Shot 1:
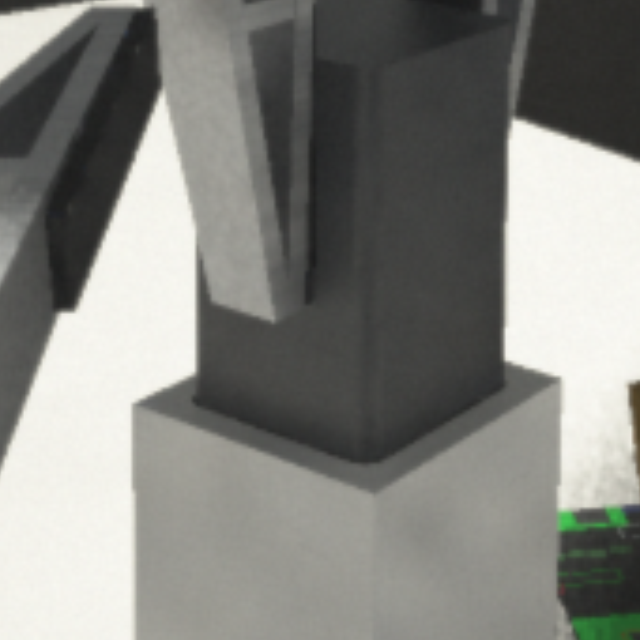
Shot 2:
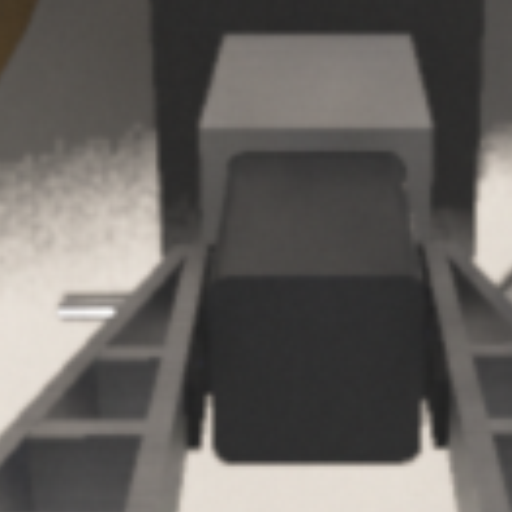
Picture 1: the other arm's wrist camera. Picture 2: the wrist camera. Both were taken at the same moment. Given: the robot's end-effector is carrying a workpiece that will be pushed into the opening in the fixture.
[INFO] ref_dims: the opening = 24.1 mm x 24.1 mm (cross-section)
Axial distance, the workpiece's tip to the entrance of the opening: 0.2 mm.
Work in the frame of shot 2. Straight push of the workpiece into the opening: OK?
Yes. It's lined up and straight, so guide it straight in.
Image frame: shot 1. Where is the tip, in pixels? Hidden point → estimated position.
[352, 388]
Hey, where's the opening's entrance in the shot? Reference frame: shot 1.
[351, 390]
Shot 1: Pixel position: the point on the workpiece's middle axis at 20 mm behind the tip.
[353, 198]
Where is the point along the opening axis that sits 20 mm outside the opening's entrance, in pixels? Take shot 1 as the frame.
[353, 200]
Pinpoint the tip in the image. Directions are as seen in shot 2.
[316, 234]
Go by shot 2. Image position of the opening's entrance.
[316, 234]
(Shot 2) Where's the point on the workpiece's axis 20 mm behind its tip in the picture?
[316, 300]
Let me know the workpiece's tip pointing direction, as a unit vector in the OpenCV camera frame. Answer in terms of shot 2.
[-0.01, -0.31, 0.95]
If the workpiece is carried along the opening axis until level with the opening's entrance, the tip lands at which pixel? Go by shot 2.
[316, 234]
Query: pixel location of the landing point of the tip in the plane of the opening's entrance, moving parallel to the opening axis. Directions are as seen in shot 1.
[352, 390]
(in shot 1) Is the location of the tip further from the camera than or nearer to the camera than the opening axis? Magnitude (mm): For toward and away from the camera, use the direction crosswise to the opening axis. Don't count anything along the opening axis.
0 mm
